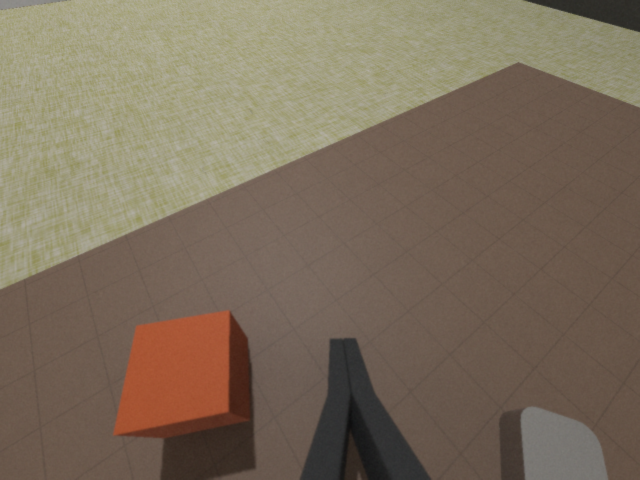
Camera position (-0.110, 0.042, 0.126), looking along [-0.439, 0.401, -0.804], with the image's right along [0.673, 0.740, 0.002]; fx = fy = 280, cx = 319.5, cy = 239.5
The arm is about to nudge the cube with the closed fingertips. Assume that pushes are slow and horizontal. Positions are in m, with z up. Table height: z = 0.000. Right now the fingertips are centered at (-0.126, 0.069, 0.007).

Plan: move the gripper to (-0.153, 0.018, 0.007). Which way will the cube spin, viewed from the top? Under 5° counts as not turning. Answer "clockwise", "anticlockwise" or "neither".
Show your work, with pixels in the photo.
The push goes from (342, 355) to (195, 396).
In the photo, it goes mostly left.
The center of mass is at (196, 375). Projected to the push's height, it's at (203, 379).
The push's line passes below the center of mass.
Pushing left, below the center of mass, turns it clockwise.
Answer: clockwise

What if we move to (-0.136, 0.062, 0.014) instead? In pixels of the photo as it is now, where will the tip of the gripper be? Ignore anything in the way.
(313, 344)

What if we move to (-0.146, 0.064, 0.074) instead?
(287, 230)

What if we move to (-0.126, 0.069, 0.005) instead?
(342, 357)
